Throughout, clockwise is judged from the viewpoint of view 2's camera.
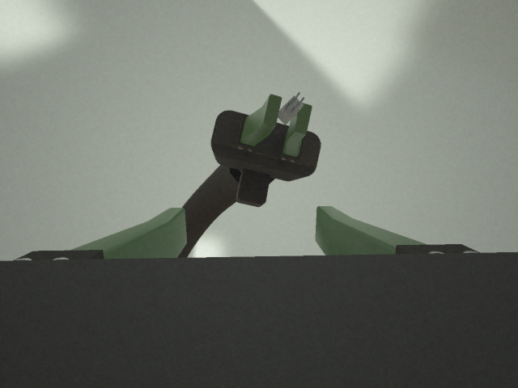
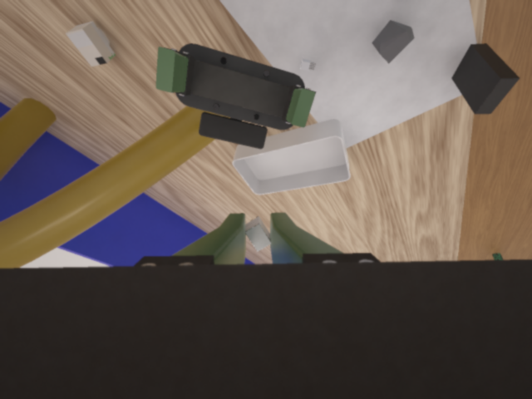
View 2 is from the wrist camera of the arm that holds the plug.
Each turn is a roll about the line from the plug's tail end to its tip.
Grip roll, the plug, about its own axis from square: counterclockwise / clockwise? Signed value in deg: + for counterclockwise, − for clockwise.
31
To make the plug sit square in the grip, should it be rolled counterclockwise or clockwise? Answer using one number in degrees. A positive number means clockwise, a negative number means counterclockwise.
31
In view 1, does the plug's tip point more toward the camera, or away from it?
Toward
